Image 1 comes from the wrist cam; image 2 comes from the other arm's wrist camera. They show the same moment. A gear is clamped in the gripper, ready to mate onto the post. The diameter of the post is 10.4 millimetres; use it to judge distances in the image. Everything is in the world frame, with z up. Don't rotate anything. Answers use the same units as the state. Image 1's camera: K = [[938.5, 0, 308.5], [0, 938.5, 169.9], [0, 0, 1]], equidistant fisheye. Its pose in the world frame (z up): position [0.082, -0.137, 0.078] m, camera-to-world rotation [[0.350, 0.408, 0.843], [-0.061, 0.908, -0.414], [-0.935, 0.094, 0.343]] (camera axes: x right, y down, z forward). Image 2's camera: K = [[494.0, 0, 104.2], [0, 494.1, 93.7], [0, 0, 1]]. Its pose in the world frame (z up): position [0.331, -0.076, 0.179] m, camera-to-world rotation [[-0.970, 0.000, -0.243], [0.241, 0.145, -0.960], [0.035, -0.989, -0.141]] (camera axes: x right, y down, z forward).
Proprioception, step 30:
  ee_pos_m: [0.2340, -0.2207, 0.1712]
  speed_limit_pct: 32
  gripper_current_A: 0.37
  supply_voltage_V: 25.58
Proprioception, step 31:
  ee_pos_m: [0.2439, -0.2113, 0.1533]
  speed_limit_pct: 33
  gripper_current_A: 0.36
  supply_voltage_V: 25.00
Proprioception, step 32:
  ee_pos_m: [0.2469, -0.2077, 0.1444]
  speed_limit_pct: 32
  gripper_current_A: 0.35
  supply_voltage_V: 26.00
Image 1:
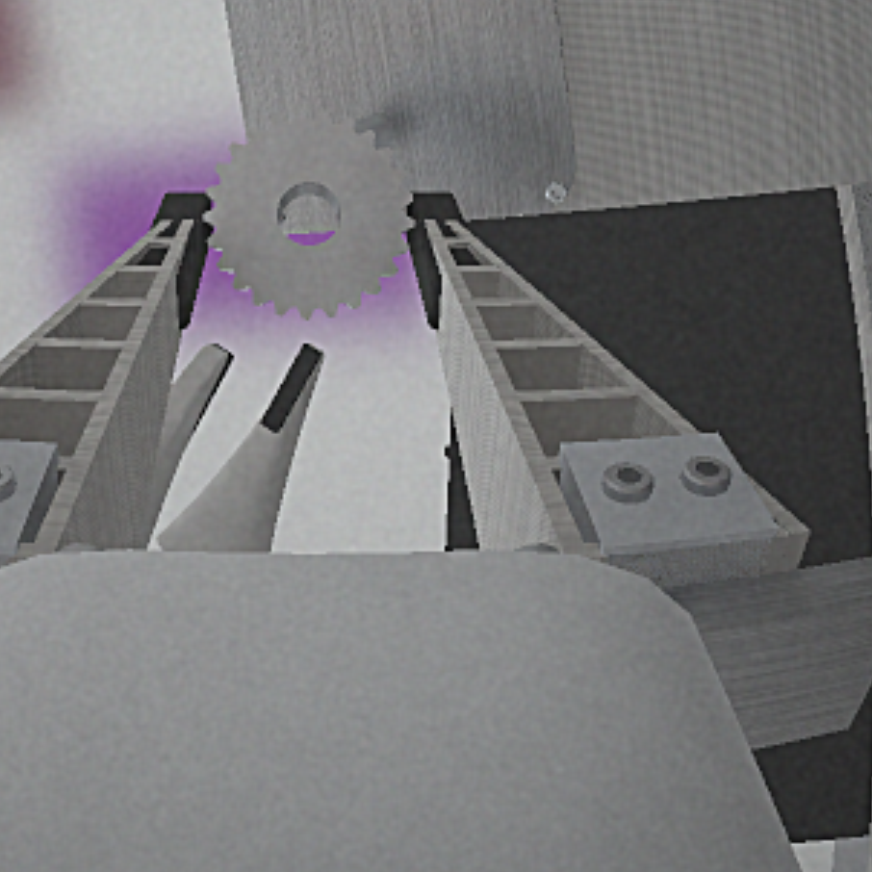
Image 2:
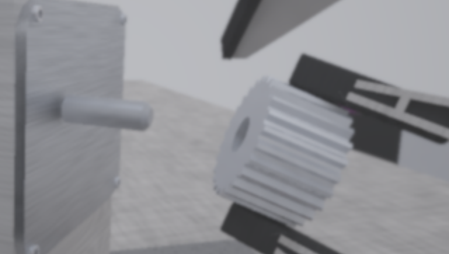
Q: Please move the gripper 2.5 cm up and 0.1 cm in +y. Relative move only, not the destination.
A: [0.0000, 0.0010, 0.0250]

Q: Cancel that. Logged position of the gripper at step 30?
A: [0.2340, -0.2207, 0.1712]
